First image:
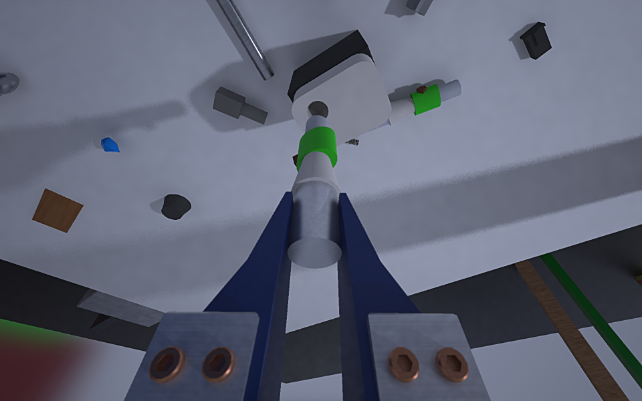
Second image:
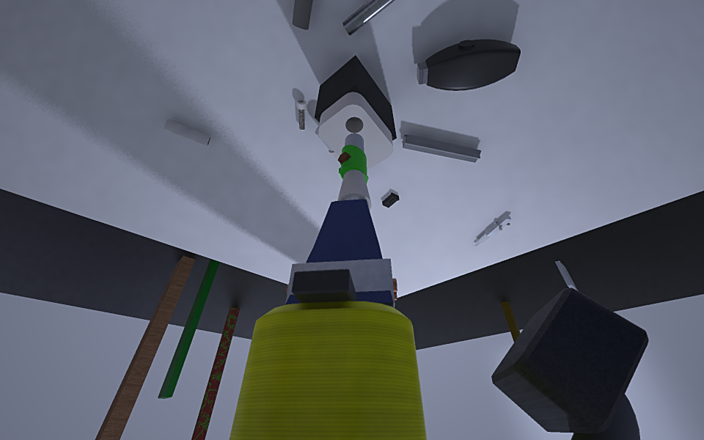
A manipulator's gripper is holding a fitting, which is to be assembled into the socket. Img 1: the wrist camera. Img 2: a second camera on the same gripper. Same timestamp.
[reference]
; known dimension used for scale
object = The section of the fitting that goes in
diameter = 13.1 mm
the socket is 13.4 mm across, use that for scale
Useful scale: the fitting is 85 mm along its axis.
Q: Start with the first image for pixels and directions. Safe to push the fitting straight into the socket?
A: Yes. It's lined up and straight, so push it straight in.
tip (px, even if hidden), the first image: (317, 125)
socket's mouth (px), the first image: (317, 111)
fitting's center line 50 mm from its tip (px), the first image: (316, 181)
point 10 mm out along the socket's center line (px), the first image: (317, 118)
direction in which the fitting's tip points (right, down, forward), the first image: [-0.01, -0.68, 0.73]
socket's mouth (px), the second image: (354, 125)
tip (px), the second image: (354, 140)
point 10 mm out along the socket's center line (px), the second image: (354, 133)
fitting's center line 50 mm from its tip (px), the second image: (354, 193)
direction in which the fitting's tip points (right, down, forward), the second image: [0.00, -0.79, 0.61]
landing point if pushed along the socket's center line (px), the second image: (354, 125)
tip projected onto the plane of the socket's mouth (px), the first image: (317, 111)
